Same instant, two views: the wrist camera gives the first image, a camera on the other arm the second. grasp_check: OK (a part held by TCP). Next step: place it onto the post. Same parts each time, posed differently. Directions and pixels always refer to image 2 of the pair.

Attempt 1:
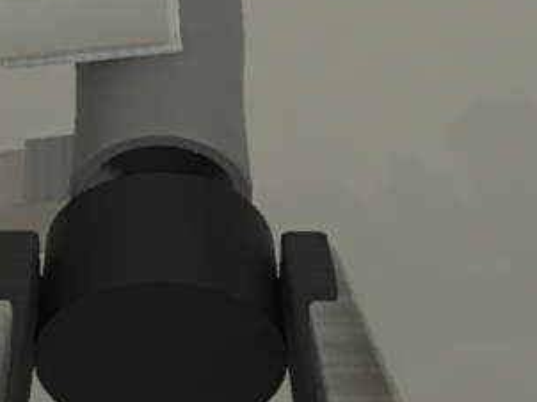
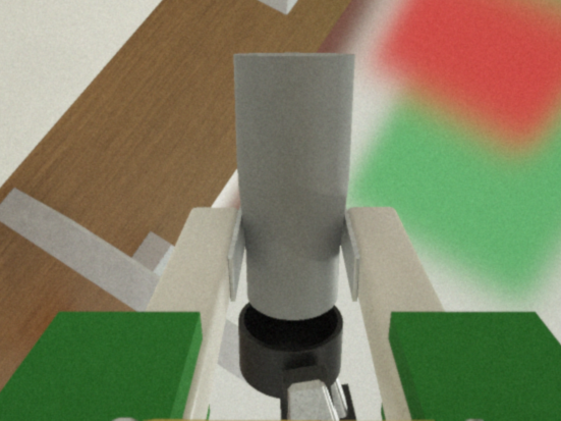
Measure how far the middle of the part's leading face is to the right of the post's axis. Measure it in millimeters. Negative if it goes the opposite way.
-0.4
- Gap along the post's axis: 7.7 mm

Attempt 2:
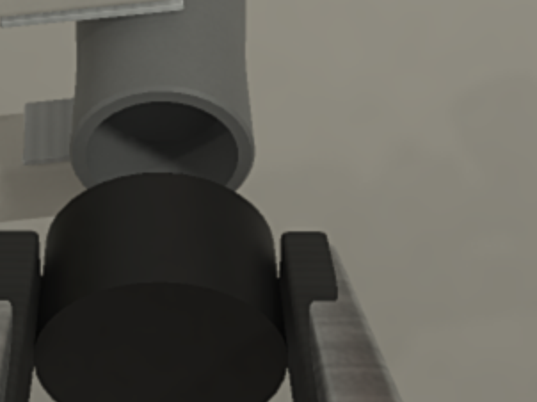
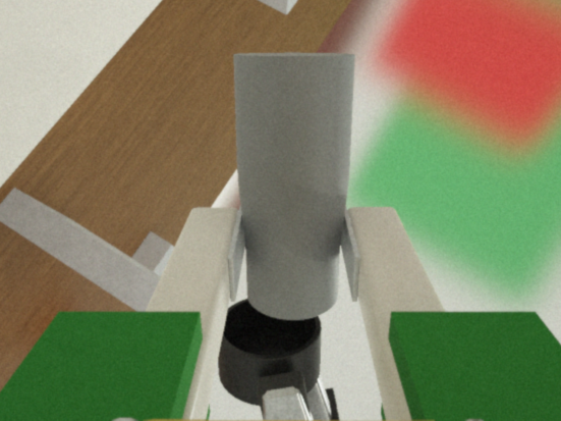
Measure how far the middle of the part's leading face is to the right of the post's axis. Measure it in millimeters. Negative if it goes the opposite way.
-6.8
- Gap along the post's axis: 9.5 mm

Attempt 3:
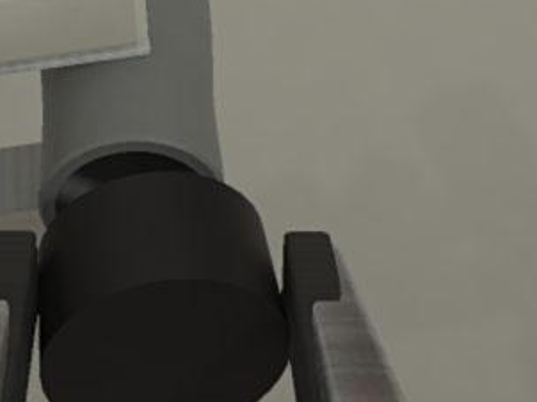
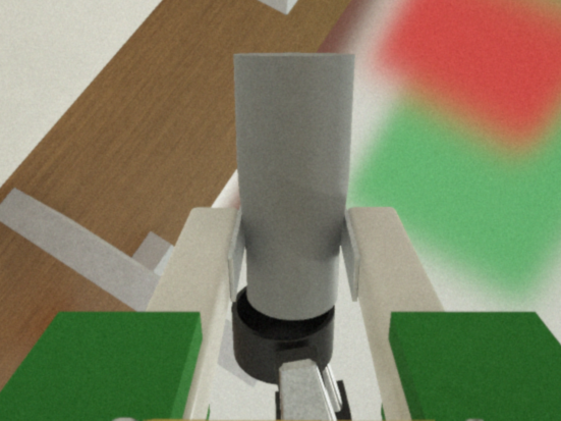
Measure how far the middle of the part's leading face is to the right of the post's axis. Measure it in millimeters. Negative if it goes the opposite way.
-2.7
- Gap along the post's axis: 5.1 mm

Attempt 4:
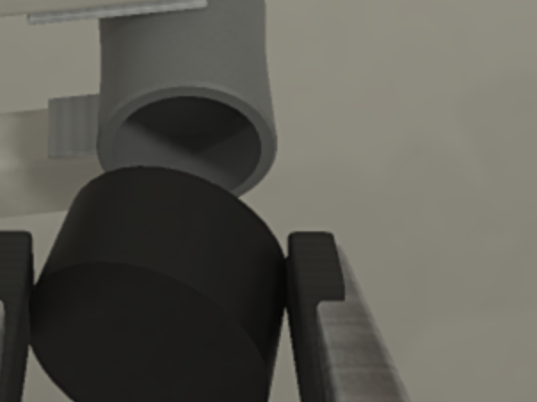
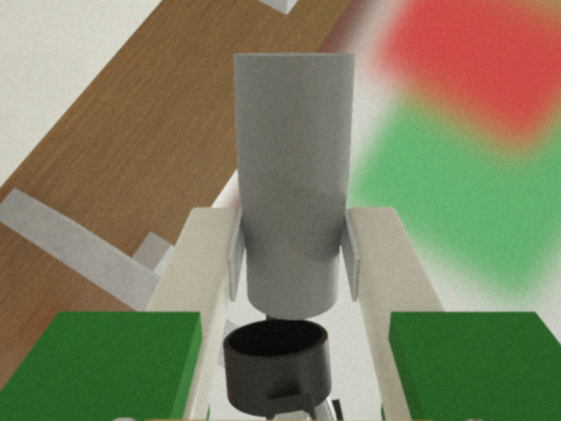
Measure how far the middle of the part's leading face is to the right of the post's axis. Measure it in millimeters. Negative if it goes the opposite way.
-4.9
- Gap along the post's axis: 12.9 mm
